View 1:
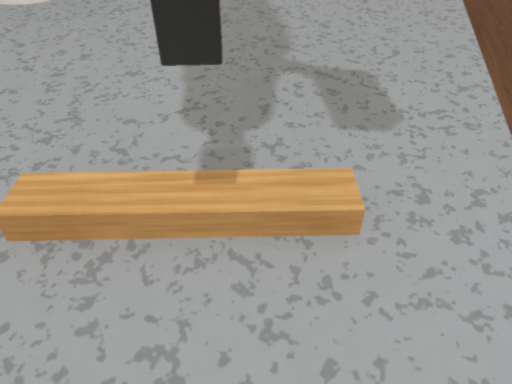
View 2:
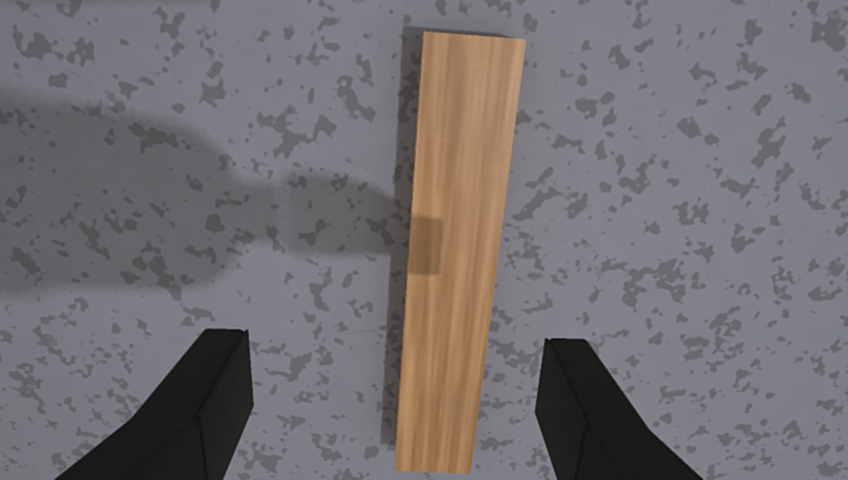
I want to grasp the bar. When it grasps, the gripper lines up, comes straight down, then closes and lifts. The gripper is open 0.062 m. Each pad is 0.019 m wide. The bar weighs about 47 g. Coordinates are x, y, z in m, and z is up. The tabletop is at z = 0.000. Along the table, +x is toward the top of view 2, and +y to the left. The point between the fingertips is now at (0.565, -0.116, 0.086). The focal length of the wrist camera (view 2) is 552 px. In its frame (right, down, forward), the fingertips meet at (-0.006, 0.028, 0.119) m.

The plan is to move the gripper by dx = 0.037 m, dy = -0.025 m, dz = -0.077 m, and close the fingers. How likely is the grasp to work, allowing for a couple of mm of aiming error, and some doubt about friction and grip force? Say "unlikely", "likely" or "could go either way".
likely

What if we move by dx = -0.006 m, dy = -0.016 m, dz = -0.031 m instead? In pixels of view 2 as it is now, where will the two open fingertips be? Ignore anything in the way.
(344, 321) and (570, 328)

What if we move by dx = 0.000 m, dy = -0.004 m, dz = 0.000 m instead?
(271, 368) and (558, 375)

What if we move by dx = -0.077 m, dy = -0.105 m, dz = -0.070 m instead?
(597, 431) and (754, 435)

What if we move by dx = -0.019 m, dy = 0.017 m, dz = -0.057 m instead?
(251, 319) and (443, 325)

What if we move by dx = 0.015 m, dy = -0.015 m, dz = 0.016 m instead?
(305, 343) and (648, 352)

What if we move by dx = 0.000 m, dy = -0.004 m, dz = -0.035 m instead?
(299, 296) and (525, 303)
